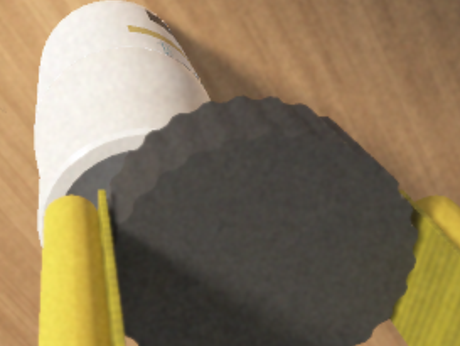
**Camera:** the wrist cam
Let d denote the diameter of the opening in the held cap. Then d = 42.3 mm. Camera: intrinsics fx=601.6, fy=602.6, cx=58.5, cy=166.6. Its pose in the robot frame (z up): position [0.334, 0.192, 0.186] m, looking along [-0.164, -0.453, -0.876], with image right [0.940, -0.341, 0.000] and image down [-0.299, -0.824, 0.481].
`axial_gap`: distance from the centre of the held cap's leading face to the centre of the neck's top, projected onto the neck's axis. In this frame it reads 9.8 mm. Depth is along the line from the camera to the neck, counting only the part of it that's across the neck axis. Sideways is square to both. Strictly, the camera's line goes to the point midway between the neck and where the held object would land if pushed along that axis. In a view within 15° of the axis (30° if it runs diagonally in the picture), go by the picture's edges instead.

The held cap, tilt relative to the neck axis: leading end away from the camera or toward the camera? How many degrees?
away, 3°
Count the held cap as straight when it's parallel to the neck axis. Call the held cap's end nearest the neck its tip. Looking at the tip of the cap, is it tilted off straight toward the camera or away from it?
Away
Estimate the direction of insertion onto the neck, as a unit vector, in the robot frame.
[0.00, 0.00, -1.00]
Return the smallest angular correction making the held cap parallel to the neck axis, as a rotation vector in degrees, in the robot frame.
[3, 0, 0]
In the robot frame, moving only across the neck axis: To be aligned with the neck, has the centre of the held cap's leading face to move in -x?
yes
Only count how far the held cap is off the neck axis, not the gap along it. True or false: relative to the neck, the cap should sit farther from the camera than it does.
True
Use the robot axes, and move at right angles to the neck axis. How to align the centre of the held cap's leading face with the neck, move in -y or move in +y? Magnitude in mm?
-y, 2.3 mm
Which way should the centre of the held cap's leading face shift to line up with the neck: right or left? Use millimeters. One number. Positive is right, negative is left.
-15.8
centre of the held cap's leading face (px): (234, 222)
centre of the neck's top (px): (144, 226)
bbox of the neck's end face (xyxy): [42, 134, 246, 304]
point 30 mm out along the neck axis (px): (168, 339)
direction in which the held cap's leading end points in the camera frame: [0.01, -0.44, 0.90]
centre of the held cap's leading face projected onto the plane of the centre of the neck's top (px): (221, 193)
